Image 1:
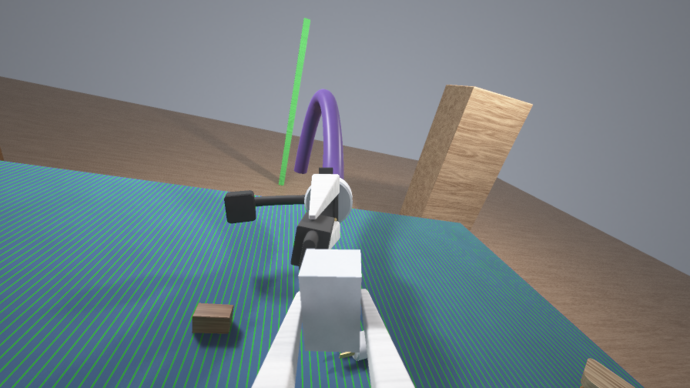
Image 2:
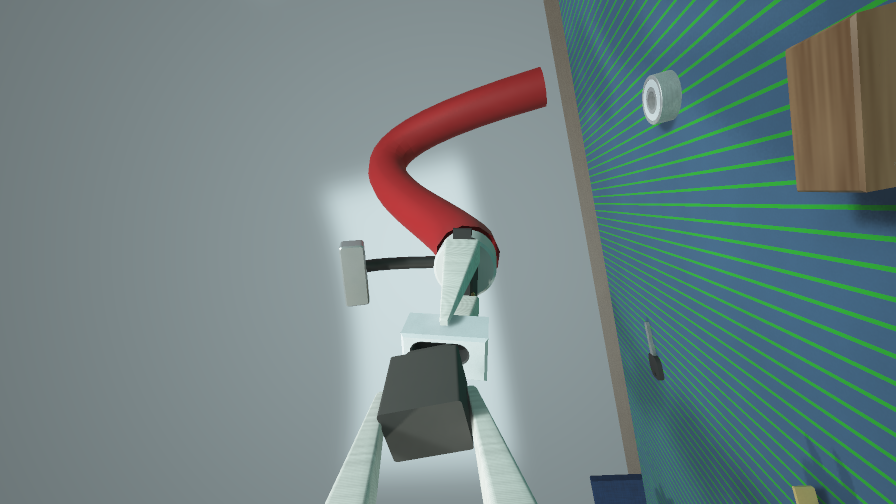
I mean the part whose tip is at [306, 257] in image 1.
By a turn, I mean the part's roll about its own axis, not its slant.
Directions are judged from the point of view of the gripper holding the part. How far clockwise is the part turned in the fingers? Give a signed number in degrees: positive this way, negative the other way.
-11.9
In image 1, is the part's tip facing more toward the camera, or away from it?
toward
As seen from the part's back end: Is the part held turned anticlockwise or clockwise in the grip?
anticlockwise
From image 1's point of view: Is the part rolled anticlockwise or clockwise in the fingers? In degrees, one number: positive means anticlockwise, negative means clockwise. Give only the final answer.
-11.9
